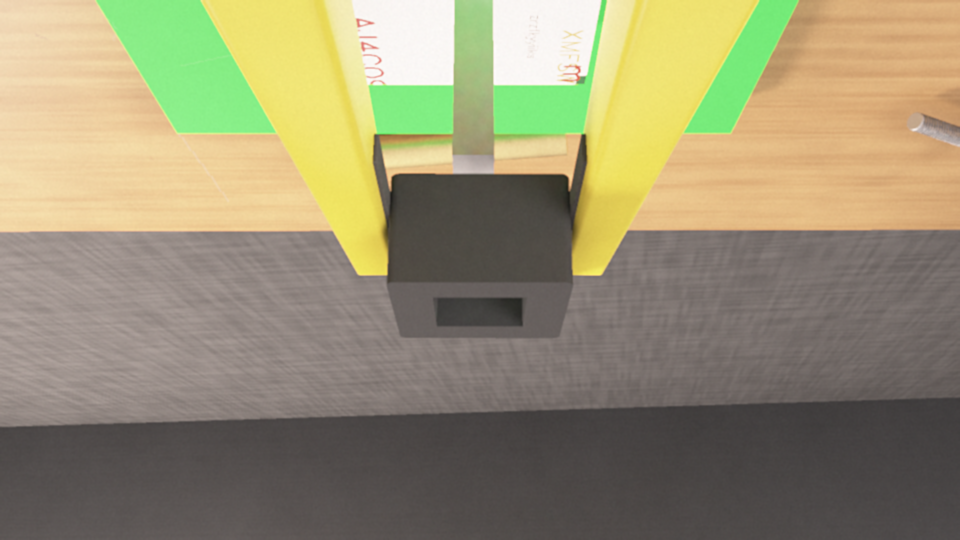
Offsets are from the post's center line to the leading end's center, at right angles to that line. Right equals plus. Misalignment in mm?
1.0 mm
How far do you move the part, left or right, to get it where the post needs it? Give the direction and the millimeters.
1.0 mm left
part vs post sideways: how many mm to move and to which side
1.0 mm, left
